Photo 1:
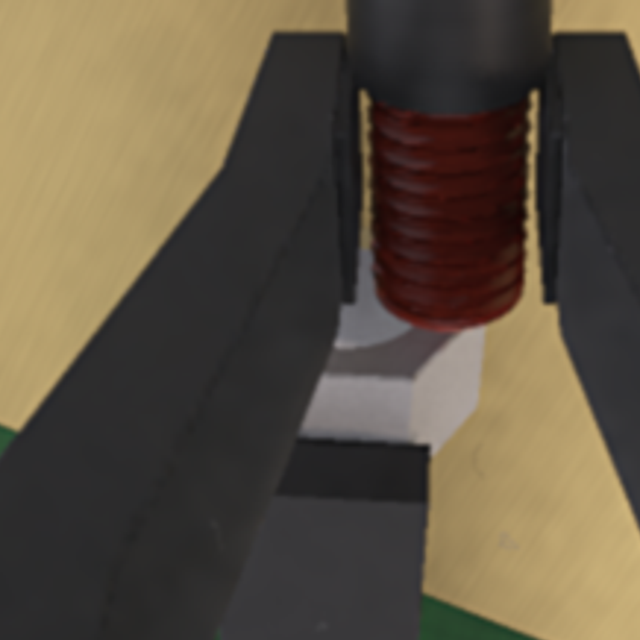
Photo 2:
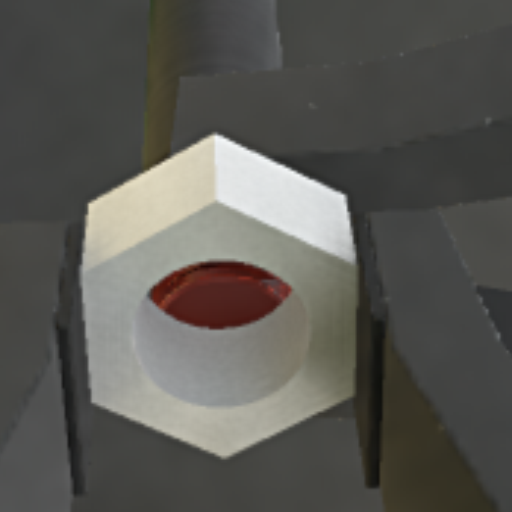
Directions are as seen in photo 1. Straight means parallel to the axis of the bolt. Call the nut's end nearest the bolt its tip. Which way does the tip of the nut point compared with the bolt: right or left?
Right
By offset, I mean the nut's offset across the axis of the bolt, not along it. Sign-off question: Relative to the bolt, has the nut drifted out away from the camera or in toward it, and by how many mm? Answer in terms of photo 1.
Out away from the camera, 0.8 mm
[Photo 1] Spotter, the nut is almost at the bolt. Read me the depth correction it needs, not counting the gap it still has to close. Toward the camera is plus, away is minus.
+0.8 mm
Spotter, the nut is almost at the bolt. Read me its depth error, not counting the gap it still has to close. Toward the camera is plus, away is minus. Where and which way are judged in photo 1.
-0.8 mm
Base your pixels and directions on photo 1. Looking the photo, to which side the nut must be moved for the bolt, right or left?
Right
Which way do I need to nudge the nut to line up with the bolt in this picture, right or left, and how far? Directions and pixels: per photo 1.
Right, 10.8 mm
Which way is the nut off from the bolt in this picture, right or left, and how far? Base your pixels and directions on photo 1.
Left, 10.8 mm
